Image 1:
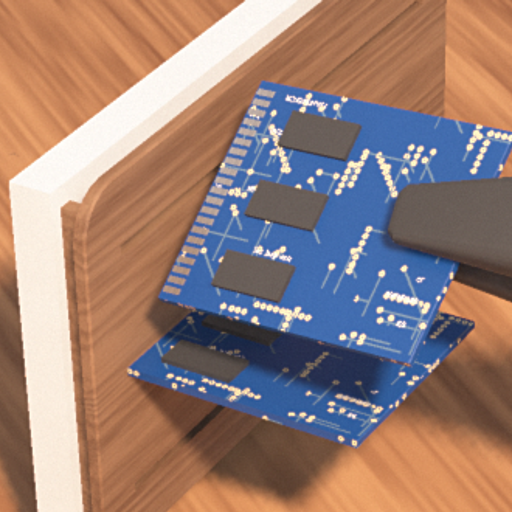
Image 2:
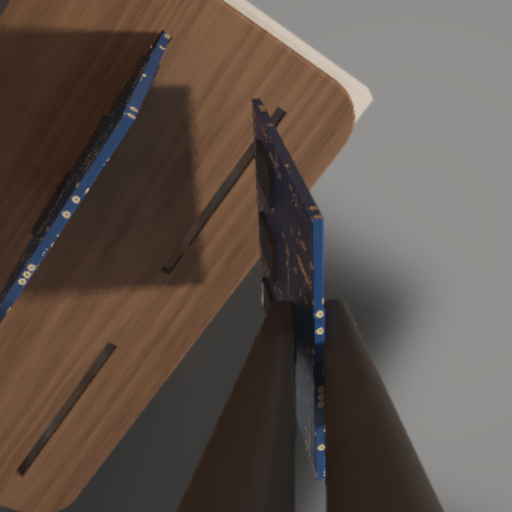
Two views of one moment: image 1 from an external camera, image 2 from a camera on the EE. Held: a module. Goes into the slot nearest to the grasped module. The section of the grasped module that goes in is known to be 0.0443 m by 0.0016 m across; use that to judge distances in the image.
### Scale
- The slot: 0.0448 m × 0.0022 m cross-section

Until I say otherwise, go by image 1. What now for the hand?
Swing the module's rear end 2 degrees down in the image and 8 degrees away from the camera, pivoting on its leading end. Turn it 36 degrees clockwise, as seen from its rear end. Move the module 1.9 mm down in the image and 8.0 mm away from the camera. Then slide it straight in.

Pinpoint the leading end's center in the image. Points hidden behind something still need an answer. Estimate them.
(211, 190)

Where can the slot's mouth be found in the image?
(188, 194)

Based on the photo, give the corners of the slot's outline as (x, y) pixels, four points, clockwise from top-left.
(120, 245), (252, 136), (252, 146), (121, 256)

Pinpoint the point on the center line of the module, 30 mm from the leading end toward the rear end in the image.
(350, 222)

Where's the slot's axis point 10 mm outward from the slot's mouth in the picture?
(235, 208)

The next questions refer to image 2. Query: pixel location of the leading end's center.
(261, 206)

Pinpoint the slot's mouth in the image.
(221, 194)

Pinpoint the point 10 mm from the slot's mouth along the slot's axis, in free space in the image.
(219, 215)

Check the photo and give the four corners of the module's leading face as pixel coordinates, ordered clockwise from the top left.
(251, 100), (260, 99), (269, 299), (262, 300)

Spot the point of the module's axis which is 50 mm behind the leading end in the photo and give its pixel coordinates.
(314, 348)

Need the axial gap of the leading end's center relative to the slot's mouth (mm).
8.6 mm

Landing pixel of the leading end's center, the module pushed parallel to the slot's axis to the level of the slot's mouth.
(260, 188)

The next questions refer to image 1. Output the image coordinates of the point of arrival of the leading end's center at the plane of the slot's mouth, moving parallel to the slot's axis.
(170, 178)

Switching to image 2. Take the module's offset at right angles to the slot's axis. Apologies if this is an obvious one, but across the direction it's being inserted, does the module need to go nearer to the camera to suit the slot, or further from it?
further

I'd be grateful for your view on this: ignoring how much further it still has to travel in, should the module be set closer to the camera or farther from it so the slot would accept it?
farther

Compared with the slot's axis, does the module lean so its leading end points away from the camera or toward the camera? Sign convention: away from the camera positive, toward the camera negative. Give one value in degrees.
1

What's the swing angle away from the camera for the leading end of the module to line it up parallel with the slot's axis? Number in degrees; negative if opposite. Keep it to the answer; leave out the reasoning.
-1
